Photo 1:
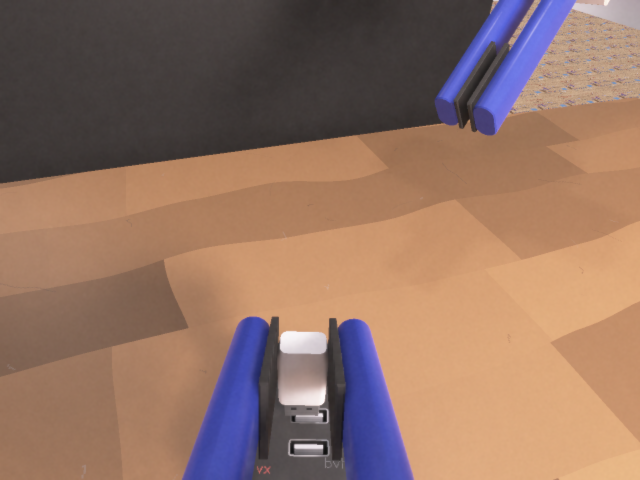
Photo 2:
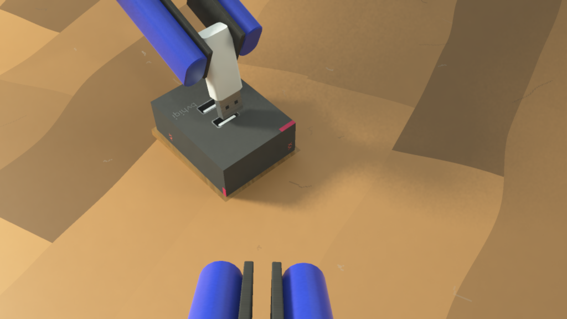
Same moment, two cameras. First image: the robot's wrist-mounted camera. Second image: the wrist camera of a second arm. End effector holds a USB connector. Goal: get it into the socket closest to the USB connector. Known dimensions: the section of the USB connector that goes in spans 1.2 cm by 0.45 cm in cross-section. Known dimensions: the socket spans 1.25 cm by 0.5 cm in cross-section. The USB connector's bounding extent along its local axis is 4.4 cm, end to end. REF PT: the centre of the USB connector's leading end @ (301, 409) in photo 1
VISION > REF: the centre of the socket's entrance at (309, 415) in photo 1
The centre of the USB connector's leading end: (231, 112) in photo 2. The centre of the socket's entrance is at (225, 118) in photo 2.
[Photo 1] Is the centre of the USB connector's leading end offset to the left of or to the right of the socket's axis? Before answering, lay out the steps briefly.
Tip at (301, 409), socket at (309, 415)
Gap along the axis ≈ 2.6 mm
Pushed straight in, it lands at (301, 413)
Its miss has a component of 8.0 px to the left
Scale that way ≈ 2.82 px/mm
Offset = 8.0 / 2.82 = 2.8 mm
Answer: left
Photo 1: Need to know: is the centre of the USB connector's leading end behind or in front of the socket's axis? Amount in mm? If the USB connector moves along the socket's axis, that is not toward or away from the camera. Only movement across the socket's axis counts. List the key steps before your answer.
Photo 1: tip at (301, 409), socket at (309, 415)
Photo 2: tip at (231, 112), socket at (225, 118)
Let g be the gap along the axis, d the offset away from photo 1's camera, and s the offset to the right in photo 1
s ≈ -2.8 mm
In photo 1 it looks 1.9 mm out along the axis: 0.56 g + 0.83 d + 0.01 s = 1.9
In photo 2 it looks 2.5 mm out along the axis: 0.69 g - 0.6 d - 0.4 s = 2.5
Solving: g = 2.5 mm, d = 0.6 mm
Answer: 0.6 mm behind
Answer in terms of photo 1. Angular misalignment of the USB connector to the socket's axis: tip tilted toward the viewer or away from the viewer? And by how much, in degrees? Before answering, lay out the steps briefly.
If it were straight, the USB connector would be seen about 35° from end-on
It's seen about 24° from end-on
Its rear end leans 35 - 24 = 11° toward the viewer, so its tip points away from the viewer
Answer: 11° away
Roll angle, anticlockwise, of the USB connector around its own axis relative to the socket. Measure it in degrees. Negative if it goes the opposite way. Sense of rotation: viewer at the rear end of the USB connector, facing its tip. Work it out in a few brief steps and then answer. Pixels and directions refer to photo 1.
Across its tip, its midline runs from (284, 409) to (318, 409)
Matched to the socket, that would run from (284, 409) to (318, 409)
So it's rolled about 0°
Answer: 0
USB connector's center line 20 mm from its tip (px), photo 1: (302, 382)
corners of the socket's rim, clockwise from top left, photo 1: (291, 409), (326, 409), (327, 422), (291, 421)
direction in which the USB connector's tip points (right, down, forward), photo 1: [-0.04, 0.70, 0.71]
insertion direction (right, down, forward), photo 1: [-0.04, 0.82, 0.57]
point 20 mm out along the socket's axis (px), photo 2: (222, 87)
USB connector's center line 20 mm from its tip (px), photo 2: (223, 77)
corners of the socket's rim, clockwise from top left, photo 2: (212, 121), (232, 109), (239, 114), (218, 127)
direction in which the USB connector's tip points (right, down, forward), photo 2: [0.12, 0.73, 0.67]
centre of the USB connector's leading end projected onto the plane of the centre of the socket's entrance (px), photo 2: (231, 116)
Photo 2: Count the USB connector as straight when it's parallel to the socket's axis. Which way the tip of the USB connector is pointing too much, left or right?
It points too much to the right.
